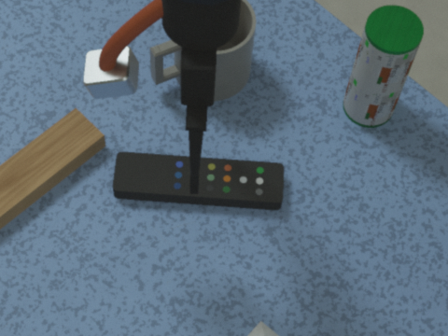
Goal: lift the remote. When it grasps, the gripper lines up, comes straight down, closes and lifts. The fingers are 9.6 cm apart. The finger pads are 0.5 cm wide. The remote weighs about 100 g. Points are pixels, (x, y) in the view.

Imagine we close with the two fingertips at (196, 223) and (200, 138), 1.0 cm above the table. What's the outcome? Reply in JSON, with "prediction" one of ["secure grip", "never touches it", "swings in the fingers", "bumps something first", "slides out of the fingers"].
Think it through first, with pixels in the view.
Way in: clear.
The fingers overlap it by 0.8 cm from their tips.
Width at the pads: 4.3 cm
Once gripped, the pads press on it head-on.
Weight: about 100 g
Center of mass: (198, 180), 0.1 cm horizontally from the middle of where it's gripped
The pads can hold that.
Answer: {"prediction": "secure grip"}
